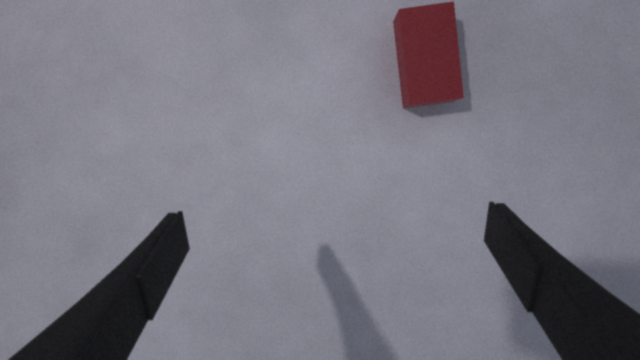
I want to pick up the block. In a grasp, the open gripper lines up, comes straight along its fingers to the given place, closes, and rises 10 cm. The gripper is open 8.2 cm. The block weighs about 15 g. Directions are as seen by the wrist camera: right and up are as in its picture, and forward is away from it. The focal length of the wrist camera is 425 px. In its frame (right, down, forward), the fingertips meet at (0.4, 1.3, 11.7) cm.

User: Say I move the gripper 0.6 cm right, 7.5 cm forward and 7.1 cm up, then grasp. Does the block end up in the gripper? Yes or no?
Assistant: No
